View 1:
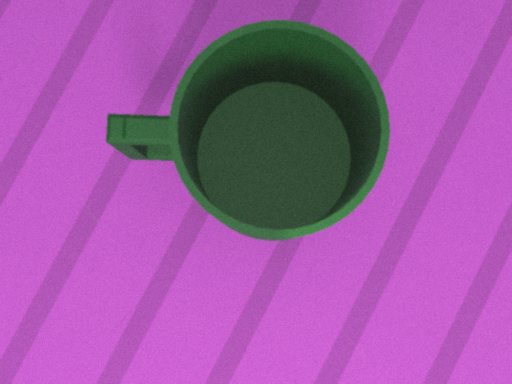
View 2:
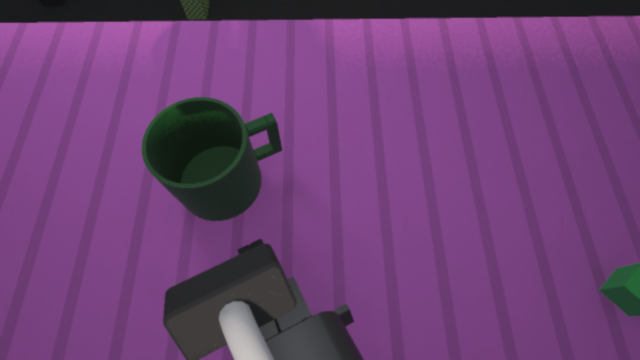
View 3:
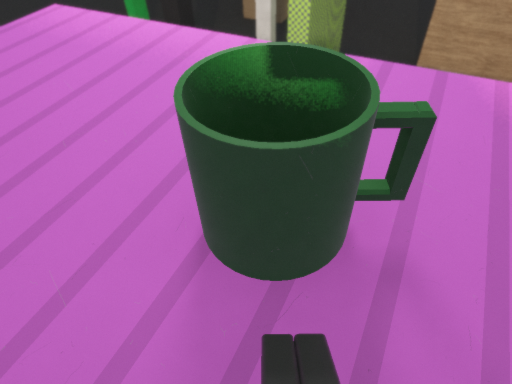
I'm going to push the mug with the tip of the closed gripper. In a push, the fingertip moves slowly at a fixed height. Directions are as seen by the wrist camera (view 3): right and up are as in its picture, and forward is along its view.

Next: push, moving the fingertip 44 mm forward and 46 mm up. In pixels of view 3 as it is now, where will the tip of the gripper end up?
(284, 219)

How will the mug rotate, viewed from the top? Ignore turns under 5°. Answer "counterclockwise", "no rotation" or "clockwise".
no rotation
